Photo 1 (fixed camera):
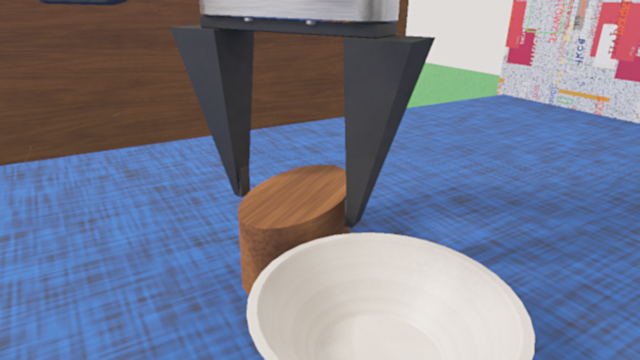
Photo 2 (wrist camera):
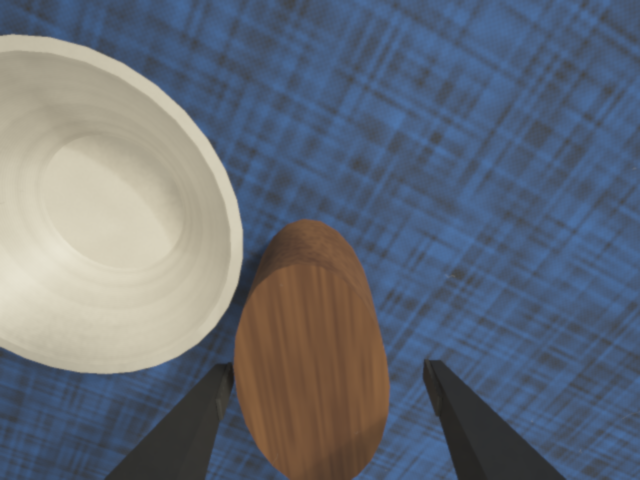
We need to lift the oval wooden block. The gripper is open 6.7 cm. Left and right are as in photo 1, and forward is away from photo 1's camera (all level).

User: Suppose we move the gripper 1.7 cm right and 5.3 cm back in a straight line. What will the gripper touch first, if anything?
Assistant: The bowl
